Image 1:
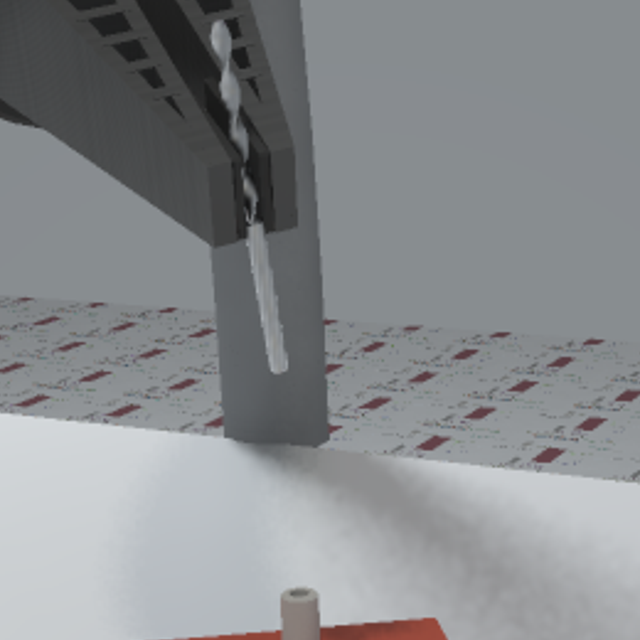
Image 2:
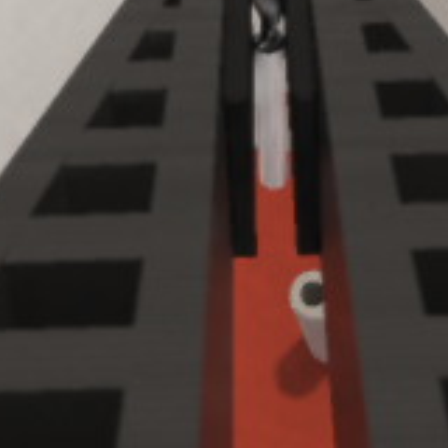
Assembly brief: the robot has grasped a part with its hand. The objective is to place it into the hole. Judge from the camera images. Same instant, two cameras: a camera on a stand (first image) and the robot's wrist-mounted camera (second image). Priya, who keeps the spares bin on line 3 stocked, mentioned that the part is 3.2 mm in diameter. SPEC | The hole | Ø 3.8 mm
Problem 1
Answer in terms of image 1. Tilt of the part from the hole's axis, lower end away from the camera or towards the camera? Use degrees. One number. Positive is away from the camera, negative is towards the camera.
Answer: 5.6
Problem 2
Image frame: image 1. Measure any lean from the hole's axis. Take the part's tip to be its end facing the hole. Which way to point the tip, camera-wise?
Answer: Toward the camera.
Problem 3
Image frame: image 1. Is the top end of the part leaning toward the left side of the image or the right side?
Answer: Left side
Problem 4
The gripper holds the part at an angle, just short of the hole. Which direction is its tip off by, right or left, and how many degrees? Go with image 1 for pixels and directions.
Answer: Right, 7.1 degrees
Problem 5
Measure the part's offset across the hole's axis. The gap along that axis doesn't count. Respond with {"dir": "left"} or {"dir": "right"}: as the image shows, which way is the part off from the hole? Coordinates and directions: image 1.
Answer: {"dir": "left"}
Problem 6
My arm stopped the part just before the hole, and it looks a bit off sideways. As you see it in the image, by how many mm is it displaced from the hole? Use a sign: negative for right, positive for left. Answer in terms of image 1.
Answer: +1.7 mm
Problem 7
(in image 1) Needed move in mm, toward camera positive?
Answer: 1.6 mm
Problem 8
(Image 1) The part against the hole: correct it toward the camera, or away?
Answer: toward the camera
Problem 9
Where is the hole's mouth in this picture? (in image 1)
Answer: (299, 593)
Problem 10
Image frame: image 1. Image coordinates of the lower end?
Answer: (279, 370)
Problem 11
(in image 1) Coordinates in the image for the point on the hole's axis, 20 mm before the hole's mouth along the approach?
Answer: (294, 488)
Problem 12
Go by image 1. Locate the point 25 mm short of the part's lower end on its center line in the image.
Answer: (254, 230)
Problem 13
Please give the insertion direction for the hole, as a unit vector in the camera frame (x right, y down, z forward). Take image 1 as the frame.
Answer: [0.03, 0.93, 0.37]
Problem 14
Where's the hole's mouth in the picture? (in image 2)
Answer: (313, 294)
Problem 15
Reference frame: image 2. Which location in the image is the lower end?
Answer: (273, 177)
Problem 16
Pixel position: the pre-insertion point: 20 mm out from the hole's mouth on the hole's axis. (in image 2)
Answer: (291, 237)
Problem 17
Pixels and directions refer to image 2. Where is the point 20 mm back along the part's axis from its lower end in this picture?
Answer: (270, 77)
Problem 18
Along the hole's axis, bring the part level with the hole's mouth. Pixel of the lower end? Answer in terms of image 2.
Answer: (321, 307)
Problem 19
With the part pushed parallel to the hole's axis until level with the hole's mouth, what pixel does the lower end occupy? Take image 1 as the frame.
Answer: (289, 590)
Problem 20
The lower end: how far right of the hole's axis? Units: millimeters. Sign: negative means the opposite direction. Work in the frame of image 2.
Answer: 0.5
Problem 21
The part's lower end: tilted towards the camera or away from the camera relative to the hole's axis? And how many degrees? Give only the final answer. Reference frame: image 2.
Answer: 0.5° towards
